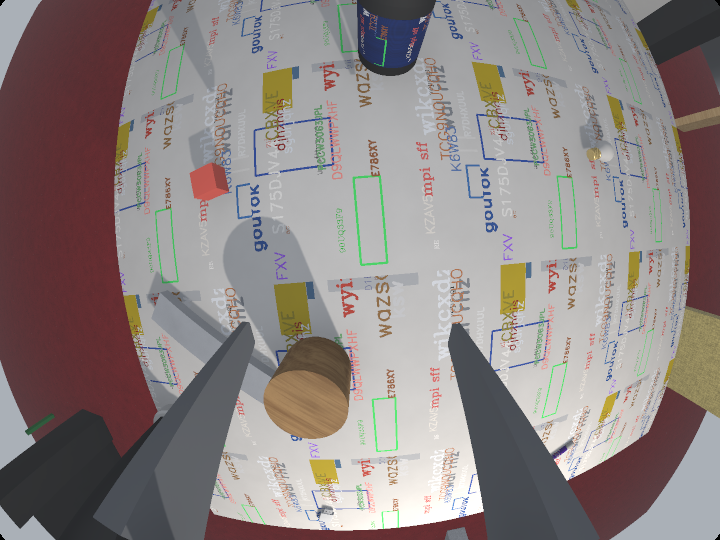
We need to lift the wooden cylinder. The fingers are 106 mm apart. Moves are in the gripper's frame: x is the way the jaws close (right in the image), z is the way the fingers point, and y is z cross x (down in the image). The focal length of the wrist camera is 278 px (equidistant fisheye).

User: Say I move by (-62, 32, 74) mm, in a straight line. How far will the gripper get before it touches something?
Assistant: All the way

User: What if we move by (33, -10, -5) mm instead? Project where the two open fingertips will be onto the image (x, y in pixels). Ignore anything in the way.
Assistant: (307, 325) and (511, 321)

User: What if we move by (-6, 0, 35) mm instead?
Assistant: (261, 296) and (426, 297)

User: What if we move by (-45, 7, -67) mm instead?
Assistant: (134, 421) and (365, 463)

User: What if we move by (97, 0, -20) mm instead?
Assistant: (441, 361) and (598, 341)

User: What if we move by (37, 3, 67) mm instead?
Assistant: (331, 277) and (472, 277)

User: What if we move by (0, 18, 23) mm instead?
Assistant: (269, 330) and (435, 331)

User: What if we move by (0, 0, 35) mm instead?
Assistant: (269, 297) and (436, 298)

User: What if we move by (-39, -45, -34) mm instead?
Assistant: (130, 291) and (384, 299)
